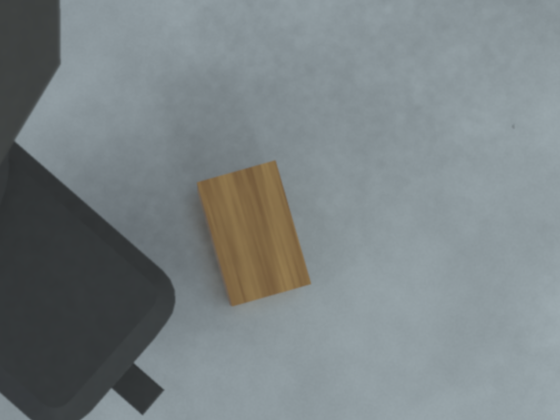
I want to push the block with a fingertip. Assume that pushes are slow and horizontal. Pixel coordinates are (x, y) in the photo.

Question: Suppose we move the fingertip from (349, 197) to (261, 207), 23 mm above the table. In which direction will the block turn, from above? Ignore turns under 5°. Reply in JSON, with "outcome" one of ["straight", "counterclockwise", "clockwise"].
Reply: {"outcome": "counterclockwise"}
